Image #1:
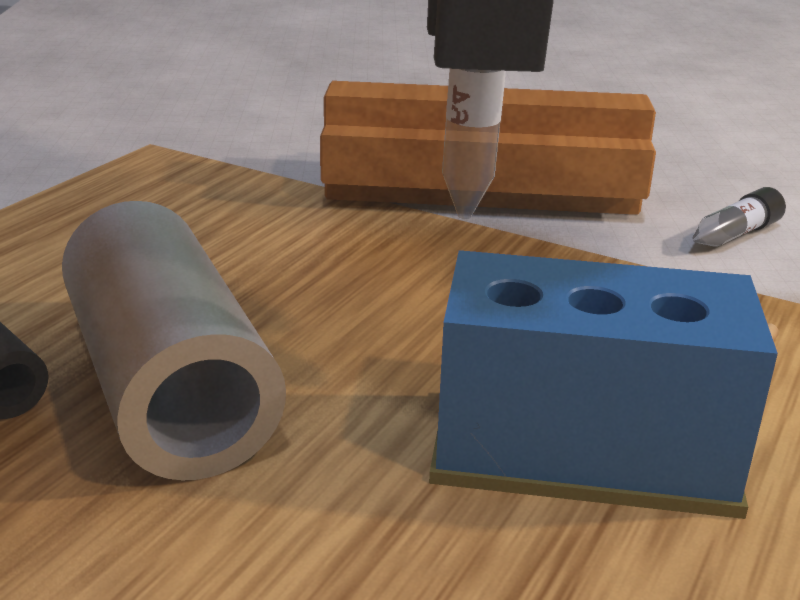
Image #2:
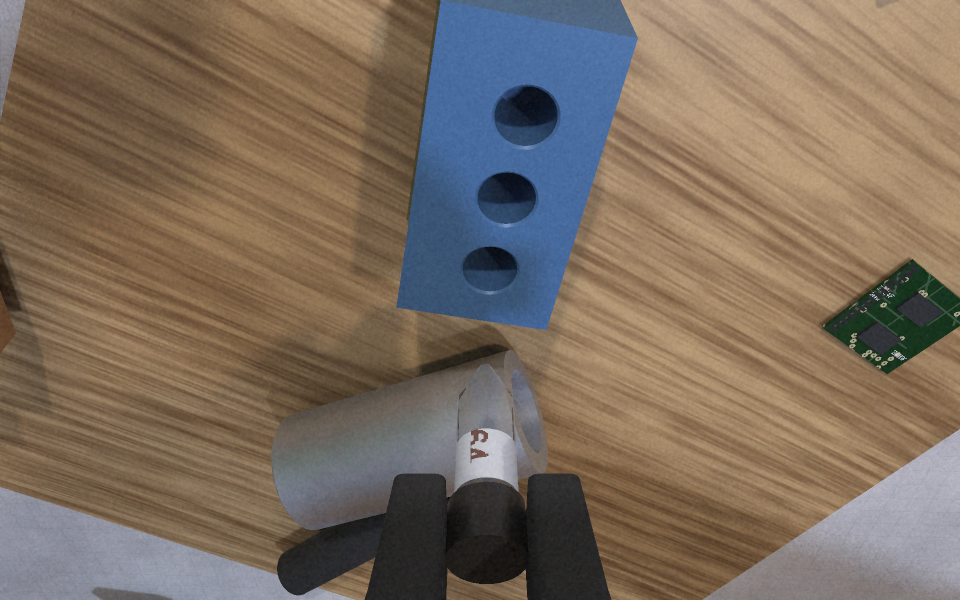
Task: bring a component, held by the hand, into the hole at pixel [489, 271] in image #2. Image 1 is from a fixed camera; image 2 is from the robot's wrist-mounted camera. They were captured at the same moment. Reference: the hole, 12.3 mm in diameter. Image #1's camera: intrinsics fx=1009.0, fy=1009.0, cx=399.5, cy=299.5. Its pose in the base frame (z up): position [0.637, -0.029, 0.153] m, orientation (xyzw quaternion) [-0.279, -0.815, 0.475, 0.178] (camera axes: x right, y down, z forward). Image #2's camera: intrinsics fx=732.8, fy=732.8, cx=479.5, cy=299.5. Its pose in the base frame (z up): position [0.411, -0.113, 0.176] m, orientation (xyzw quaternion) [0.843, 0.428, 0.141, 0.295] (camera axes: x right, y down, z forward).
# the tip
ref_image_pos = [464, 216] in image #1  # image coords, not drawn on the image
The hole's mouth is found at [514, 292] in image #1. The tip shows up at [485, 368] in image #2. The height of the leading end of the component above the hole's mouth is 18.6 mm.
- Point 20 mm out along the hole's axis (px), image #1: [521, 212]
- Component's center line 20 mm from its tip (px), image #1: [472, 130]
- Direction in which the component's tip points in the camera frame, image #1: [-0.05, 0.87, 0.50]
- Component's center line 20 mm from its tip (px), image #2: [485, 438]
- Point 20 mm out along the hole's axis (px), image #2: [489, 329]
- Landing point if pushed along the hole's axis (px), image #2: [486, 313]
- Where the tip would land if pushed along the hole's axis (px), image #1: [459, 290]
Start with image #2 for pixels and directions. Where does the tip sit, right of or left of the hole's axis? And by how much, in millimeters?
0.8 mm left
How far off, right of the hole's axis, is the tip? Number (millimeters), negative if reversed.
-0.8
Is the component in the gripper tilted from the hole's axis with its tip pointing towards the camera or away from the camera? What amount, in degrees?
1.4° away
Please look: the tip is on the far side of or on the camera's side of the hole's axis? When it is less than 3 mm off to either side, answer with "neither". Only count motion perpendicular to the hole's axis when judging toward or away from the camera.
Far side
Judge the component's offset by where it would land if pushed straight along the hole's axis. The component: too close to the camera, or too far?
Too far
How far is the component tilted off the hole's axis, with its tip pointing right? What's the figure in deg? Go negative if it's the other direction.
-0.9
